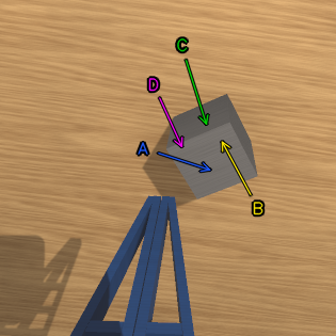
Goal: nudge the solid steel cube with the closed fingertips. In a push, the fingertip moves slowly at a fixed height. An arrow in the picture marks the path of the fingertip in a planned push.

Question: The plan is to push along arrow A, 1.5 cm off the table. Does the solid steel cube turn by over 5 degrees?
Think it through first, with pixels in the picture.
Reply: The push goes from [158, 153] to [209, 169].
In the picture, it goes mostly right.
The center of mass is at [212, 144].
The push's line passes below the center of mass.
Pushing right, below the center of mass, turns it counterclockwise.
Answer: Yes.
